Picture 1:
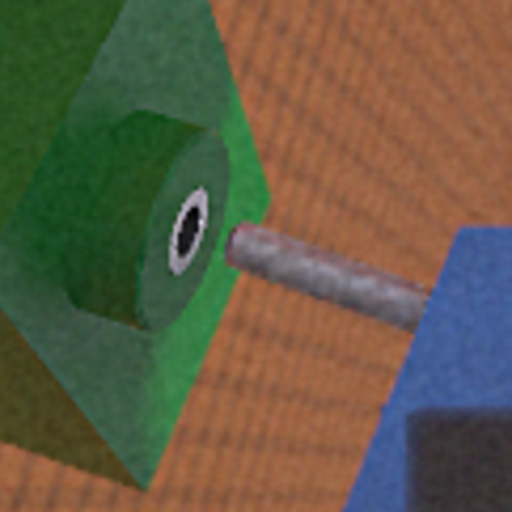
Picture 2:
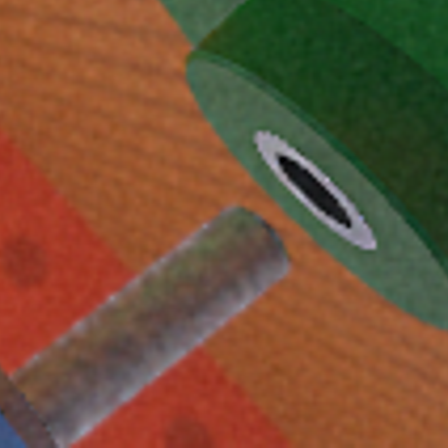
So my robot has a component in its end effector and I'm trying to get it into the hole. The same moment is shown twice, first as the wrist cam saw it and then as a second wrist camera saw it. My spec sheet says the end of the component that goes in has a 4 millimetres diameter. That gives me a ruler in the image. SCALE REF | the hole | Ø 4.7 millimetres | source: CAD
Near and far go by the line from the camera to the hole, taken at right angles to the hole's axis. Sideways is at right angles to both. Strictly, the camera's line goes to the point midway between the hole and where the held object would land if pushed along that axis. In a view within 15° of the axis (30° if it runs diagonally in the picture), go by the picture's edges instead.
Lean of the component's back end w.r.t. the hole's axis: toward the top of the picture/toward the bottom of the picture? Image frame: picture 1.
Down
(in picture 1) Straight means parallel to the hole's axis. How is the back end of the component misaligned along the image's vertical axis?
Tilted down
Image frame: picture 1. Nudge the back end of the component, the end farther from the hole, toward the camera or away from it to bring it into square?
Toward the camera
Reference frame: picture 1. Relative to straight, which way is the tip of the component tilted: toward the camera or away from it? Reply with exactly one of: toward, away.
toward
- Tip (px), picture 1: (229, 241)
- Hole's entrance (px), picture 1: (188, 230)
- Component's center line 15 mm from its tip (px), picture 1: (397, 301)
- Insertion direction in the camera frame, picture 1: [-0.94, -0.22, 0.26]
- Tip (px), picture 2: (266, 232)
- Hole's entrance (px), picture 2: (313, 189)
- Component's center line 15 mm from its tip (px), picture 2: (65, 389)
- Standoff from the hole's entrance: 3.8 mm
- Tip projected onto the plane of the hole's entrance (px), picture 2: (312, 188)
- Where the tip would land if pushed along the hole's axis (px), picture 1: (189, 228)
